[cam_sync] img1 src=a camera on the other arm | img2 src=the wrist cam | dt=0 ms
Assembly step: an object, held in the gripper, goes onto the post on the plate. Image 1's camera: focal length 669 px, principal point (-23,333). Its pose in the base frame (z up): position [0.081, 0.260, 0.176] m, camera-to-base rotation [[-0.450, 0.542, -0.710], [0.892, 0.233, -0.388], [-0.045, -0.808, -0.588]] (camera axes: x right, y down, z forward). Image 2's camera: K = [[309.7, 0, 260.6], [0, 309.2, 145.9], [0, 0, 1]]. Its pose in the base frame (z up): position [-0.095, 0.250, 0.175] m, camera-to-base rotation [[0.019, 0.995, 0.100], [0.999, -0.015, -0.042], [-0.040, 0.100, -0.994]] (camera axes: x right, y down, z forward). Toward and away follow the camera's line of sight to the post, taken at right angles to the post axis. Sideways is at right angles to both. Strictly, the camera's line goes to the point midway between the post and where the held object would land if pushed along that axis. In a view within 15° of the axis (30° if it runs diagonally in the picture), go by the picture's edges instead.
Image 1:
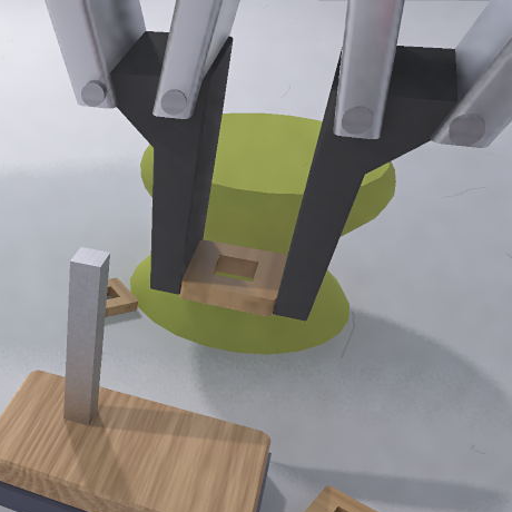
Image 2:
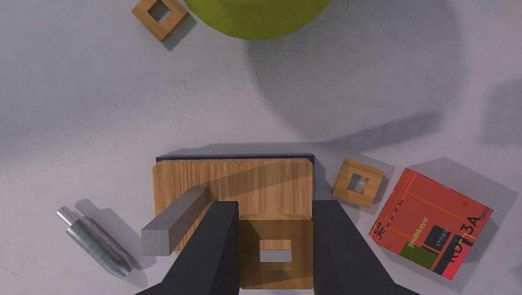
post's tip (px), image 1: (90,256)
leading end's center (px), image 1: (232,284)
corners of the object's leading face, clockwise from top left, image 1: (198,255), (283,271), (271,318), (178,298)
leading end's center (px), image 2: (275,247)
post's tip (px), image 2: (155,243)
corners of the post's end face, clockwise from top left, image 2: (141,229), (168,229), (169,256), (142,256)
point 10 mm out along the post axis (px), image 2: (140,259)
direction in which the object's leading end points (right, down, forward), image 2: [0.04, -0.14, 0.99]
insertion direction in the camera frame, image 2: [0.04, -0.10, 0.99]
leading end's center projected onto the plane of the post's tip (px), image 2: (275,246)
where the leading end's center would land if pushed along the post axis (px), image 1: (231,286)

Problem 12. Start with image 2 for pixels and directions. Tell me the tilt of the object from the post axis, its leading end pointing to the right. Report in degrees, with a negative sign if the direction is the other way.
-1.0

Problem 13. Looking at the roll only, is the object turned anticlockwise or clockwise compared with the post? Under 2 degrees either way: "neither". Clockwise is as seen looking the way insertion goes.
neither

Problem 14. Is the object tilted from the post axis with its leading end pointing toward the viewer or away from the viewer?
toward
